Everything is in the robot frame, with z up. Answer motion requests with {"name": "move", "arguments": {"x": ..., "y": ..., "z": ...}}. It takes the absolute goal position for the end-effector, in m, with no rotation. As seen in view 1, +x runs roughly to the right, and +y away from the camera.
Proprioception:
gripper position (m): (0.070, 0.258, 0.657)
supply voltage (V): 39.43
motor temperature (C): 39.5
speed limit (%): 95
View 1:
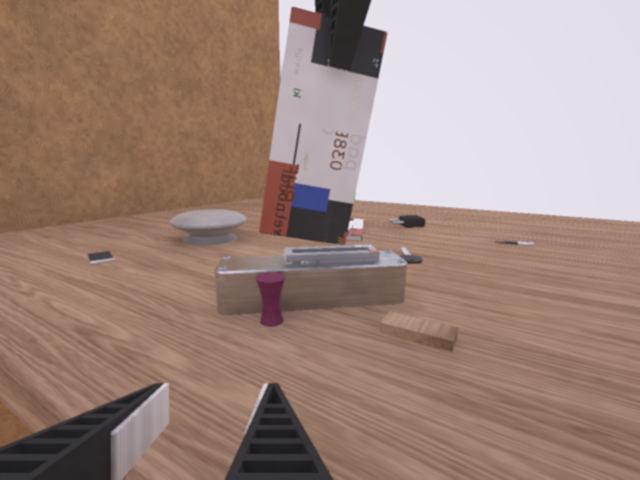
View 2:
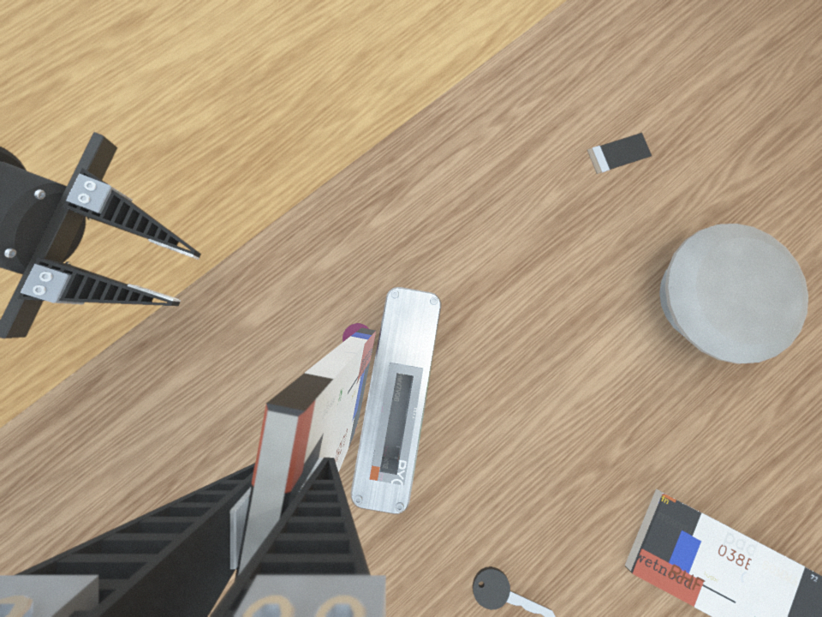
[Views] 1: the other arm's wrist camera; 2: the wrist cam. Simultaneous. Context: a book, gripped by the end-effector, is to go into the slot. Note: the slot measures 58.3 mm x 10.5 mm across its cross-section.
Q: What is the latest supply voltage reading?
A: 39.43 V
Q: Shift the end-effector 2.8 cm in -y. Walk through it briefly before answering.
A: Now at (0.070, 0.258, 0.657)
Move by (0.000, -0.028, 0.000)
x: 0.070 + 0.000 = 0.070
y: 0.258 - 0.028 = 0.230
z: 0.657 + 0.000 = 0.657
Final answer: {"name": "move", "arguments": {"x": 0.070, "y": 0.230, "z": 0.657}}
